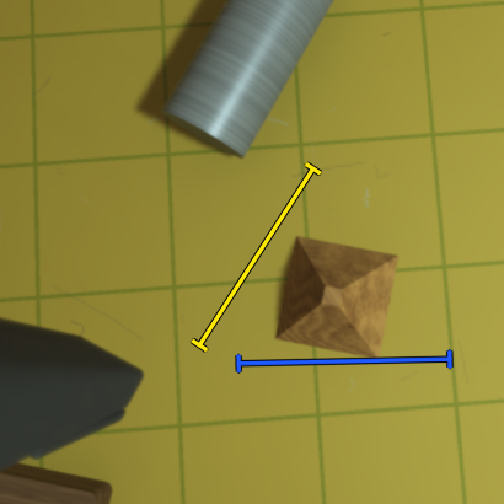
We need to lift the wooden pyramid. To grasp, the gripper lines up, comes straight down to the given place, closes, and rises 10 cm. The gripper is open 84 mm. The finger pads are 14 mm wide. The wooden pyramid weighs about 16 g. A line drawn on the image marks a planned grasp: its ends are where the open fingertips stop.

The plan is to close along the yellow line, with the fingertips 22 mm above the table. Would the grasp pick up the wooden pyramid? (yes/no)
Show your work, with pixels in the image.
Open fingertips: [199, 345] and [313, 168]
Way in: clear.
Between the pads: nothing. They close 15 mm to the side of it.
Answer: no
